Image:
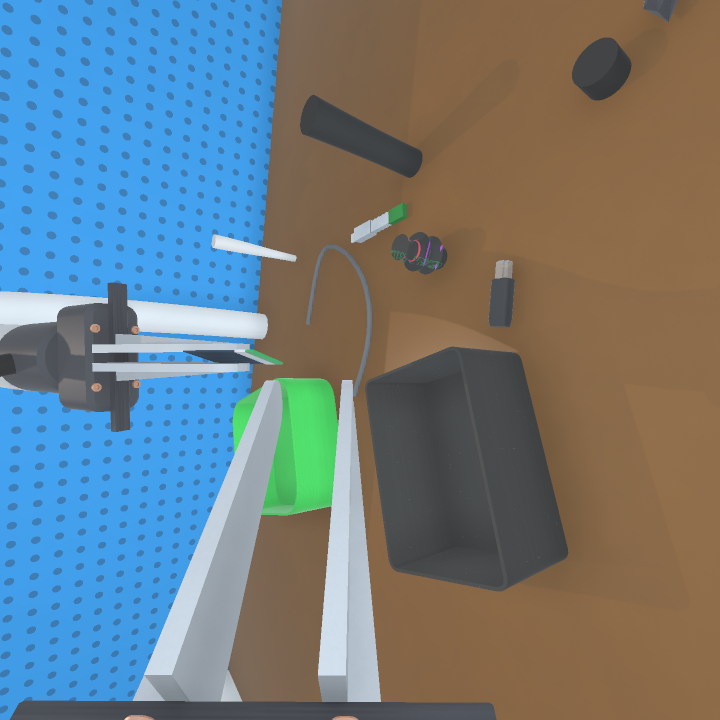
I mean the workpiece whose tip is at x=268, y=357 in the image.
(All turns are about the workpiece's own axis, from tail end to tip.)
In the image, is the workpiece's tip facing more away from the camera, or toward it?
Toward
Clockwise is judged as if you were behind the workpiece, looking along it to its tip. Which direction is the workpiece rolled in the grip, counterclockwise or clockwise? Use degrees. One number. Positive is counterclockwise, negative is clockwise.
16
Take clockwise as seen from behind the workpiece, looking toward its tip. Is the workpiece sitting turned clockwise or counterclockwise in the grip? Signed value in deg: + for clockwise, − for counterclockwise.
-16
